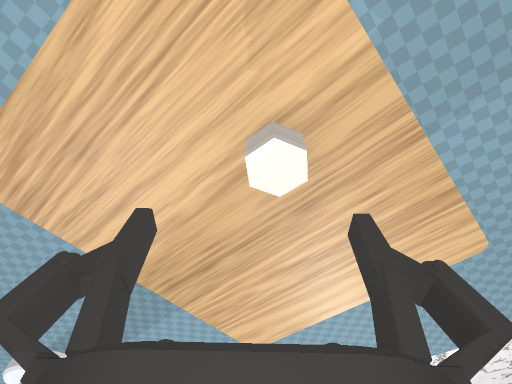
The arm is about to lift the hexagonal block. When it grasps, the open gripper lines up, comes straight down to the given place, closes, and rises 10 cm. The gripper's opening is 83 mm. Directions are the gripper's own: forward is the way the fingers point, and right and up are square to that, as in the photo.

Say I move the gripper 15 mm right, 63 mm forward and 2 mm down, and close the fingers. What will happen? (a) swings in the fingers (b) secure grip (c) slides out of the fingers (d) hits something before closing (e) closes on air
b
